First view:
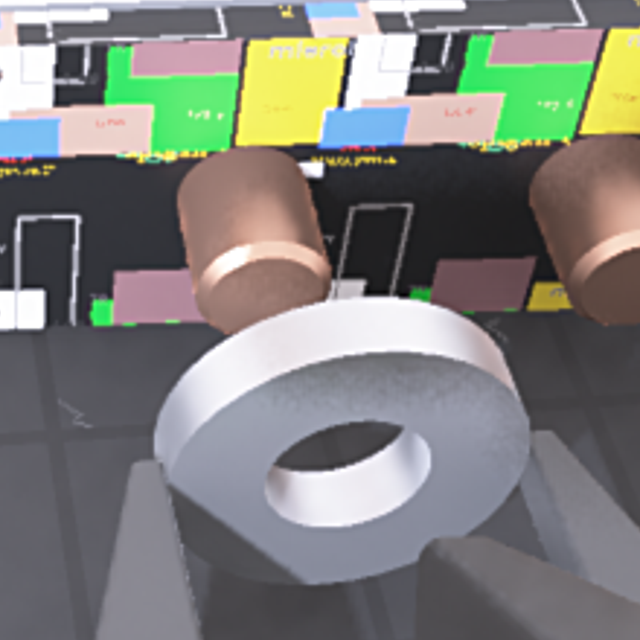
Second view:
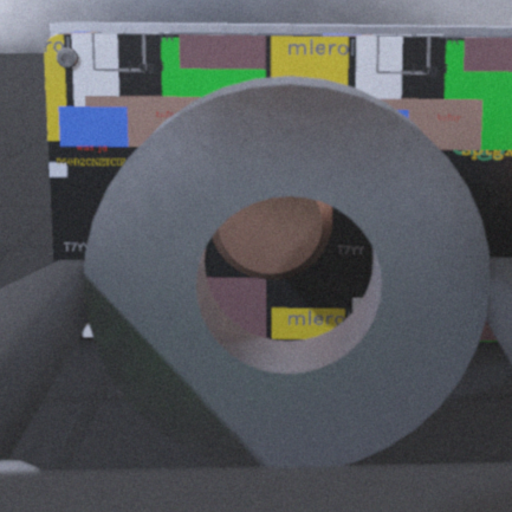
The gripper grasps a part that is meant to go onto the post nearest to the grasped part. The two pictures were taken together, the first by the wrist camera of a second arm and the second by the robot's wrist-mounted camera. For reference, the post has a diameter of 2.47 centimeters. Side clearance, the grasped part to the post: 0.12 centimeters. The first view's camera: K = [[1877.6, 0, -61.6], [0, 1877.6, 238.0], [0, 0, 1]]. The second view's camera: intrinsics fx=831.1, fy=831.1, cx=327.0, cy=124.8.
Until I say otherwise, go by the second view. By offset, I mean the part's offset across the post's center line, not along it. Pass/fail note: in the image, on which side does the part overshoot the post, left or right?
Right
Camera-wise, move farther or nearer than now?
Farther
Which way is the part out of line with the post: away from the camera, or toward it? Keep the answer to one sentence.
It is out of line toward the camera.
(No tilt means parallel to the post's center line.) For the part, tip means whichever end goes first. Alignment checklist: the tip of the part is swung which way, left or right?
left
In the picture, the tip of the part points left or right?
left
